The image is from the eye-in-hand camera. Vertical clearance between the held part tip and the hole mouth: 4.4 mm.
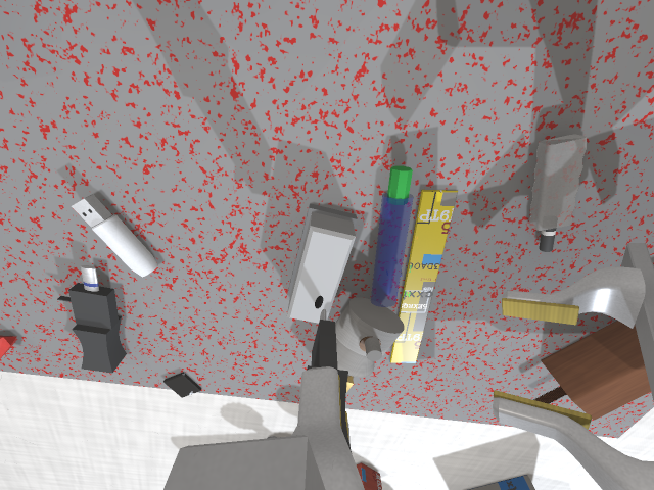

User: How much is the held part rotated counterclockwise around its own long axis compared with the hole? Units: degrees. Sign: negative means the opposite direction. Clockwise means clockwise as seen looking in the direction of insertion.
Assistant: 3
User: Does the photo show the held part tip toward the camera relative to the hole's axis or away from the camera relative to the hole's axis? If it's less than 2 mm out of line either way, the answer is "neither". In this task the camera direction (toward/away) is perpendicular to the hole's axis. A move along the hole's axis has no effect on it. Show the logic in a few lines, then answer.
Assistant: Leading end at (323, 314), hole at (318, 302)
Gap along the axis ≈ 4.4 mm
Pushed straight in, it lands at (323, 308)
Its miss has a component of 5.9 px away from the camera
Scale that way ≈ 1.63 px/mm
Offset = 5.9 / 1.63 = 3.6 mm
So: away
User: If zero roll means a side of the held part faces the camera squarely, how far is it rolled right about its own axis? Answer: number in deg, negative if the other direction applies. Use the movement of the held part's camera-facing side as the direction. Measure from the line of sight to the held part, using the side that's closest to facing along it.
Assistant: 11
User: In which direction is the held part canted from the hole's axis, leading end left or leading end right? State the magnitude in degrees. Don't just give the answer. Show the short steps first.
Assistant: Leading end at (323, 314)
20 mm back along its center line: (323, 347)
If it were straight, that would be at (322, 347)
The difference has a component of 0.2 px right
At about 2.45 px/mm, that's 0.2 / 2.45 = 0.1 mm
Its back end leans asin(0.1 / 20) = 0° that way
So: 0 degrees
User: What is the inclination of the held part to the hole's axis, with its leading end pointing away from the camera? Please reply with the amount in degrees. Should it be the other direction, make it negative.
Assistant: 1
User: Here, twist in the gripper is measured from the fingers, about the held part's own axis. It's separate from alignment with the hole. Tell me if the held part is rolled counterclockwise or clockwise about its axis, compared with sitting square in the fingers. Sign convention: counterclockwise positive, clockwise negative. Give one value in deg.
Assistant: -21
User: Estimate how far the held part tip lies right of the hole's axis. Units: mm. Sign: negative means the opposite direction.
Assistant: 2.1
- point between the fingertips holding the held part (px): (326, 396)
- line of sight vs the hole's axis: 39 degrees
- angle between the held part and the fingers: 1 degree
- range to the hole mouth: 14.4 cm
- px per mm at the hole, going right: 2.1
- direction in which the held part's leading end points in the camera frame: [-0.01, -0.46, 0.89]
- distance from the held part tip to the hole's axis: 4.2 mm
